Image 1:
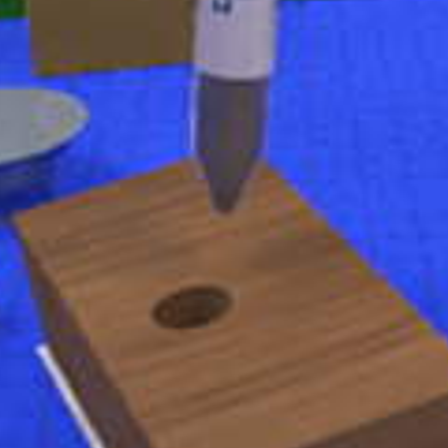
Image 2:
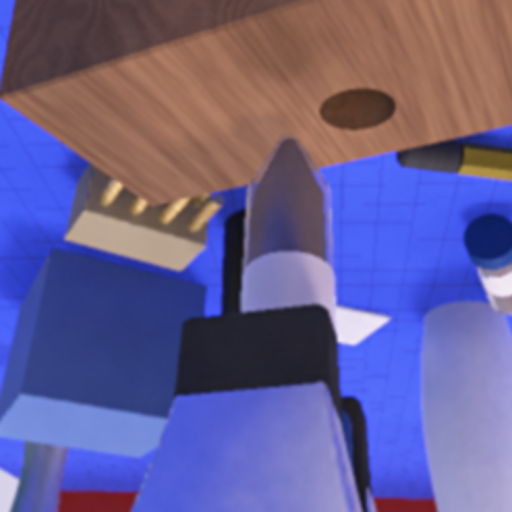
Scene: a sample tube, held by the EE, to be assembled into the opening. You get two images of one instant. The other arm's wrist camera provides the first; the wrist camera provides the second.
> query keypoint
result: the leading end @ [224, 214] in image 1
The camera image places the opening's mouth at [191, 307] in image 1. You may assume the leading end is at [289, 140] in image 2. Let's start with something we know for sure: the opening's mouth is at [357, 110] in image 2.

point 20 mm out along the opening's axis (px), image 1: [166, 192]
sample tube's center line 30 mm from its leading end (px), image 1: [236, 35]
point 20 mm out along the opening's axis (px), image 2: [365, 219]
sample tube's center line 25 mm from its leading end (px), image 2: [288, 275]
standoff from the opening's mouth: 9.1 mm
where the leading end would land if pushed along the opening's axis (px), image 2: [287, 91]
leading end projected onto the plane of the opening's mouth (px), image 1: [234, 264]
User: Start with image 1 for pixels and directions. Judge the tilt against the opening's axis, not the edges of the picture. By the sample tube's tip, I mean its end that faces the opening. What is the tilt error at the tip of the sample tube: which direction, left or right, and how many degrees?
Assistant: Left, 14°
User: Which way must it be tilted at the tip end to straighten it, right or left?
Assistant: right
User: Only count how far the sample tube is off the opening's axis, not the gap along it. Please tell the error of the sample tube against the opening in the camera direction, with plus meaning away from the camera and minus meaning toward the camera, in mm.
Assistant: +10.4 mm
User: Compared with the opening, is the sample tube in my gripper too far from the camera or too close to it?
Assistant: It's too far from the camera.
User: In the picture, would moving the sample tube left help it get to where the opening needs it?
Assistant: Yes
